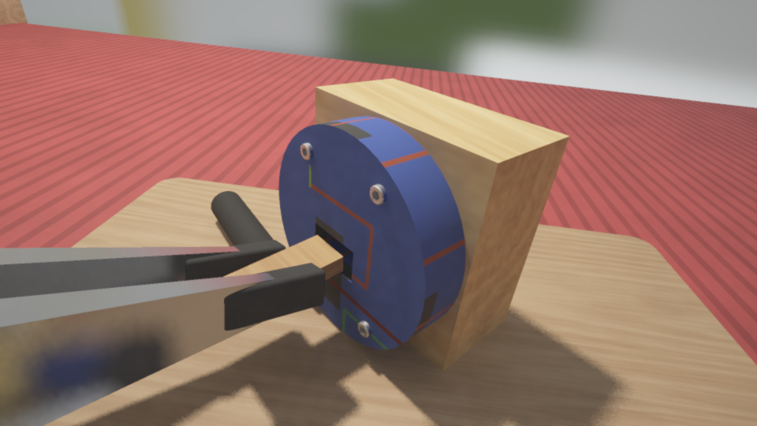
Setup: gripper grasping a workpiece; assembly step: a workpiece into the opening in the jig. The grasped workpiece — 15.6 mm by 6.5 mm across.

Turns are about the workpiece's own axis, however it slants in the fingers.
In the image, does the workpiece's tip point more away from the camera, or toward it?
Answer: away
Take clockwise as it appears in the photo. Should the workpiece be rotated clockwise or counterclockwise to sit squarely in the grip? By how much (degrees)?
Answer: 14° counterclockwise
